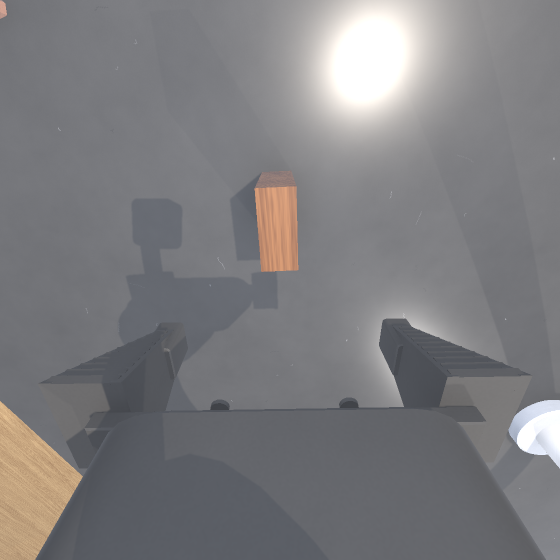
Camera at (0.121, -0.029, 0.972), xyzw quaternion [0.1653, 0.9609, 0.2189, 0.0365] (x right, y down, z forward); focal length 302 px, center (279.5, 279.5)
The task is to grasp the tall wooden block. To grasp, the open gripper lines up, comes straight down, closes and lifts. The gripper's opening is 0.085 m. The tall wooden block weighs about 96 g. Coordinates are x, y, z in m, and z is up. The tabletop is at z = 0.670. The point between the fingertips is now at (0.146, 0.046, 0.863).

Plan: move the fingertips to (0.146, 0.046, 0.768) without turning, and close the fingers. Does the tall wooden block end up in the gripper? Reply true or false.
false
